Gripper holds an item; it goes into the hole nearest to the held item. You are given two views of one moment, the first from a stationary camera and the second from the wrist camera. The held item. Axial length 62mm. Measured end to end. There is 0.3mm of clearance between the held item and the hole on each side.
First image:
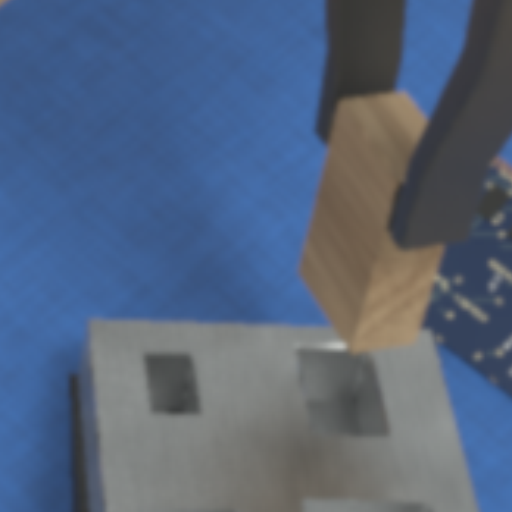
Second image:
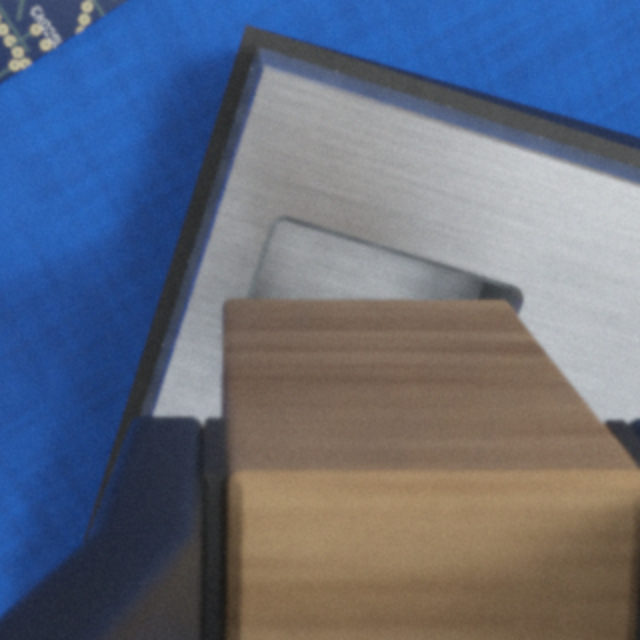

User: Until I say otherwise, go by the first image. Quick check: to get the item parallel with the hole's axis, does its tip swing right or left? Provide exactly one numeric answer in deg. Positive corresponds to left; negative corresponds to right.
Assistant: -1
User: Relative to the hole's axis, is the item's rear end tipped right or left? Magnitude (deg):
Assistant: Right, 1°
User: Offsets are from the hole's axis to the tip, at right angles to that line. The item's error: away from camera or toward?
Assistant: Away from the camera.
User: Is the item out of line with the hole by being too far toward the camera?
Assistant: No
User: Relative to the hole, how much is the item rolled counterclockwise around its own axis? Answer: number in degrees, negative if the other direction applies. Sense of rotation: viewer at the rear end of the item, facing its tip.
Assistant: 17
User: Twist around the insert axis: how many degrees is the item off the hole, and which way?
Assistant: 17°, counterclockwise
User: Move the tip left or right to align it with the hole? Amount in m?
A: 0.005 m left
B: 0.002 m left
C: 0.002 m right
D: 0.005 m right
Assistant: C
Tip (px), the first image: [354, 309]
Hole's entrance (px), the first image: [341, 388]
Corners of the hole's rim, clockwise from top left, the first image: [296, 345], [367, 347], [387, 434], [314, 432]
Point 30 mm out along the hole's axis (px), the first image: [360, 311]
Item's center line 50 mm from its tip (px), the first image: [392, 169]
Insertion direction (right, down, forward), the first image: [-0.02, 0.73, 0.68]
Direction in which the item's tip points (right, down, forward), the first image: [-0.04, 0.73, 0.68]
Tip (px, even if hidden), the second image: [363, 373]
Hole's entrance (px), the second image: [377, 323]
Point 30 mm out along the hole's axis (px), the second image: [402, 391]
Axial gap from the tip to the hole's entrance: 0.026 m
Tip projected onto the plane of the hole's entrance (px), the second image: [346, 316]
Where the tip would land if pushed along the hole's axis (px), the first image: [338, 377]
